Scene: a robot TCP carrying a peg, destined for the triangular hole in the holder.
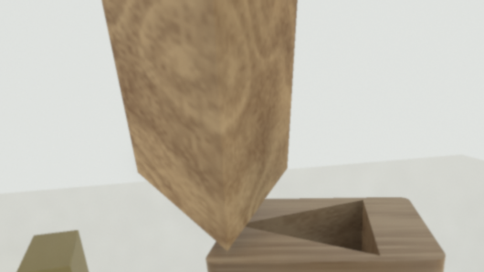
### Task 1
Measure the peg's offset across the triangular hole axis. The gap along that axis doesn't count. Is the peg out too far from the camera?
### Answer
Yes

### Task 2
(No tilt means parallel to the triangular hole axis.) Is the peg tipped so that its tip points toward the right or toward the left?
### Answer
Its tip points toward the left.

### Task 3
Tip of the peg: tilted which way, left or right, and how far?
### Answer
5° to the left

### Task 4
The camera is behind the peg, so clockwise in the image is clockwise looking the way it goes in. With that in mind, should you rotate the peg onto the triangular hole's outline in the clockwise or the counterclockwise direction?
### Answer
Rotate it in the counterclockwise direction.

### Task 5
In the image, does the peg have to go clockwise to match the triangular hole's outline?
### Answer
No.

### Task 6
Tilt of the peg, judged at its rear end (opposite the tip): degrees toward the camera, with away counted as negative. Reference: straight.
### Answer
17°

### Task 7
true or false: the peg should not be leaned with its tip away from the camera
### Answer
true

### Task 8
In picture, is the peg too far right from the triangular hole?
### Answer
No
